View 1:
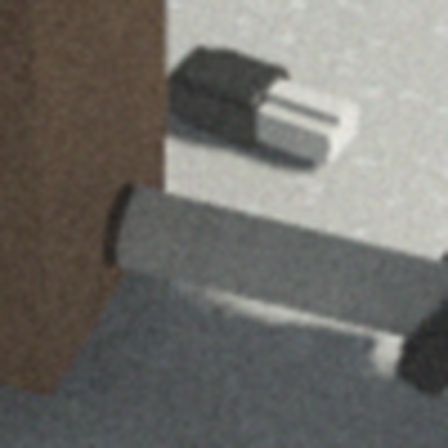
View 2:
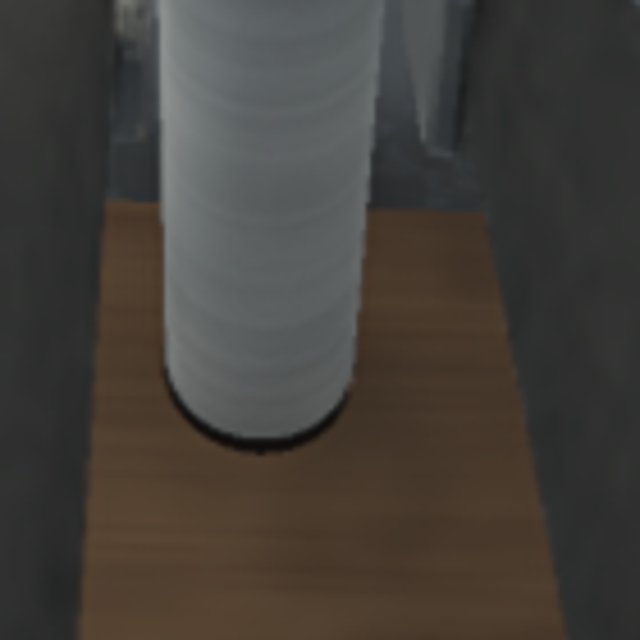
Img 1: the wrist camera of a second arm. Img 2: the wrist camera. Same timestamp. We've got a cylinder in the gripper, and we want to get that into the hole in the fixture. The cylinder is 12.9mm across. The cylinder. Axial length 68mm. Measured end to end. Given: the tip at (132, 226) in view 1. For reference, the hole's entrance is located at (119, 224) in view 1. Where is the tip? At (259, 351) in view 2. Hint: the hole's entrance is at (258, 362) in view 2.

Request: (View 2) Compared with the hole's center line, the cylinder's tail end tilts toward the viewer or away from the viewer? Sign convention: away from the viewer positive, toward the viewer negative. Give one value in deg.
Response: 2
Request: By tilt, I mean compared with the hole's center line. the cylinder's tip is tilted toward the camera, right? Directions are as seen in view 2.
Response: yes
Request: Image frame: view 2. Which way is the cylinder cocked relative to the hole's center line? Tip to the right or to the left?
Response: right
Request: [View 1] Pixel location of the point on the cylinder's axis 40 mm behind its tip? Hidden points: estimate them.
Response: (386, 290)
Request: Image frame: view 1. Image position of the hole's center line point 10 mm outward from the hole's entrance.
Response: (181, 239)
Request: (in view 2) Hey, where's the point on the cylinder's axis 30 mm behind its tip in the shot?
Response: (267, 97)
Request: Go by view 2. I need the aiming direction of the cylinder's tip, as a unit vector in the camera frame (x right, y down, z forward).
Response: [0.02, 0.69, 0.72]
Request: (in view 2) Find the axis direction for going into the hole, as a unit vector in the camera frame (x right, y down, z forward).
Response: [-0.02, 0.66, 0.75]
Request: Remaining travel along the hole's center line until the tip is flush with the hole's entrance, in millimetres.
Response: 2.2 mm
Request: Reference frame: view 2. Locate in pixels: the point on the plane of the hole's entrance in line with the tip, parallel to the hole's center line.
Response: (257, 365)
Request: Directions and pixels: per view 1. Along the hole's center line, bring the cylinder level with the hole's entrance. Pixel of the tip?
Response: (119, 223)
